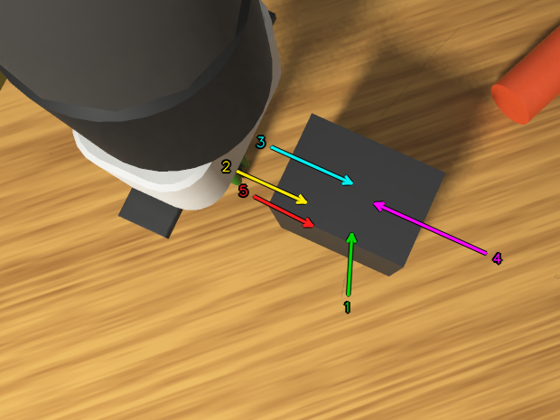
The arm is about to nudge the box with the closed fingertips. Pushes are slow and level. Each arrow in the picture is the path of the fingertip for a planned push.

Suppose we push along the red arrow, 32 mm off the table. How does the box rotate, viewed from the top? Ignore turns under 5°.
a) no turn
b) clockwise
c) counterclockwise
c
